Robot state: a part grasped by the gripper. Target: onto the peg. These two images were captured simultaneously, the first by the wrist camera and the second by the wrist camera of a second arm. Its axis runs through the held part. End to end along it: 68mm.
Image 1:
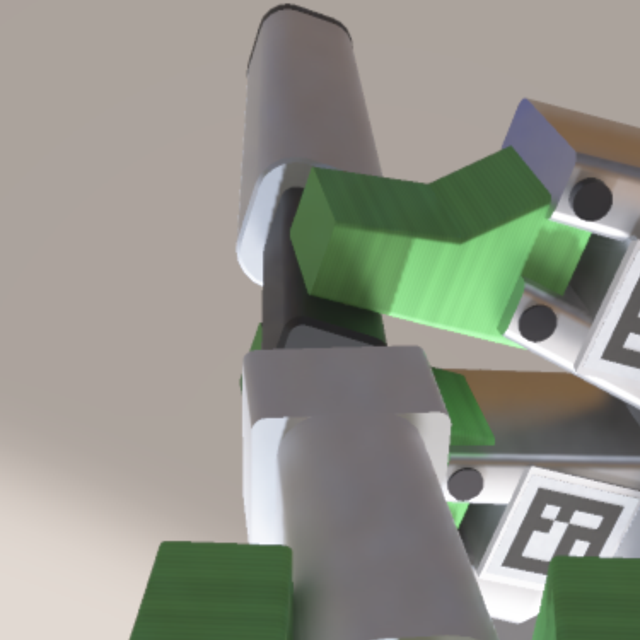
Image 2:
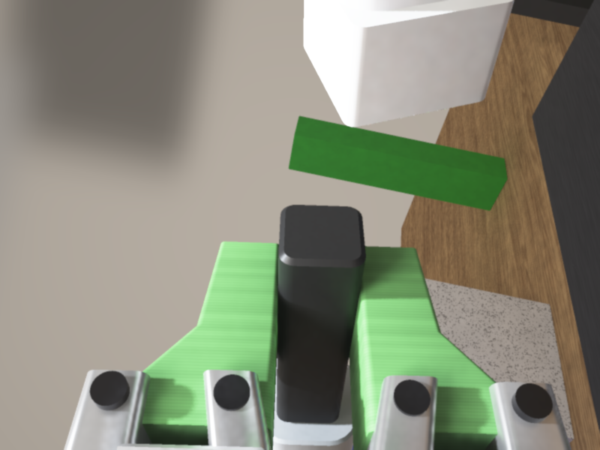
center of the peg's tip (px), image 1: (324, 378)
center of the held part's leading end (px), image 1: (332, 425)
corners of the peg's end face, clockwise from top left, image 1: (293, 321), (386, 349), (354, 431), (263, 406)
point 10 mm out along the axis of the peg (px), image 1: (327, 420)
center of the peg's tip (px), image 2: (322, 231)
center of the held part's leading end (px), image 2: (390, 71)
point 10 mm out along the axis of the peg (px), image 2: (326, 177)
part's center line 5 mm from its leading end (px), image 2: (395, 33)
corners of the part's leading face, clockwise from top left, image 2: (301, 44), (425, 22), (488, 101), (346, 131)
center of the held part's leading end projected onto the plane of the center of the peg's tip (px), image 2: (366, 221)
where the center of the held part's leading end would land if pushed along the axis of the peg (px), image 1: (323, 320)

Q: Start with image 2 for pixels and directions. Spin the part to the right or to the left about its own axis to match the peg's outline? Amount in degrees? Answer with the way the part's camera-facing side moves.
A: left, 17°

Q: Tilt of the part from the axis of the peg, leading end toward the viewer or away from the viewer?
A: away

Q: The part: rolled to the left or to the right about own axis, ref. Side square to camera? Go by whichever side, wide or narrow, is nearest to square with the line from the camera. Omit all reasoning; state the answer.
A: right

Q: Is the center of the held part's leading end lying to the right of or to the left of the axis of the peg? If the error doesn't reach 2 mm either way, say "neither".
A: right

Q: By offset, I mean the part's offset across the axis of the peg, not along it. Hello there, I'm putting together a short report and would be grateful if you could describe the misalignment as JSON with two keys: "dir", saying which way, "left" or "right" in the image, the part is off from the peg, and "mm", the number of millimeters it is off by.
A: {"dir": "right", "mm": 6.0}

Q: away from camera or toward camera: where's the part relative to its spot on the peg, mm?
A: away from camera, 3.1 mm

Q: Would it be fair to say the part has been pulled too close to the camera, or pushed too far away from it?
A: pushed
